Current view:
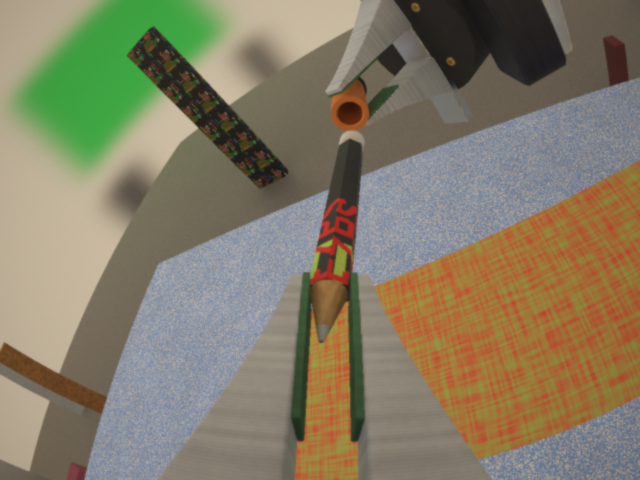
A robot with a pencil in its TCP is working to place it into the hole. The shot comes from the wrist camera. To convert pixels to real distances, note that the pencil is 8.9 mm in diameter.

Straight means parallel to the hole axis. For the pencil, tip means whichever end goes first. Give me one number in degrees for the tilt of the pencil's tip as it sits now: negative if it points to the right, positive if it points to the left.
-5°

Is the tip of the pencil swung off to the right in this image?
Yes.

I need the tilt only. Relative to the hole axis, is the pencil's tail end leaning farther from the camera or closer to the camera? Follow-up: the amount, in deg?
1° closer

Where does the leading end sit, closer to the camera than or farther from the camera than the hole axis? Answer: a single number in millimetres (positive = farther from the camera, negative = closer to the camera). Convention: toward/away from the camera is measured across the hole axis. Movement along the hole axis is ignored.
+1.6
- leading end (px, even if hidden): (352,140)
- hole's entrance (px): (350,114)
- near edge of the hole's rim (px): (349,102)
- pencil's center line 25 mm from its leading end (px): (347,172)
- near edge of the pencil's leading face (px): (351,131)
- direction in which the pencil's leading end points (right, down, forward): [0.14, -0.64, 0.76]
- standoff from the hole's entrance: 24.6 mm
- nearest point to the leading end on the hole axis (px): (351,136)
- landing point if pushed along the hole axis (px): (350,117)
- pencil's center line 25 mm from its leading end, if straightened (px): (354,173)
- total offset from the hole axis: 1.7 mm
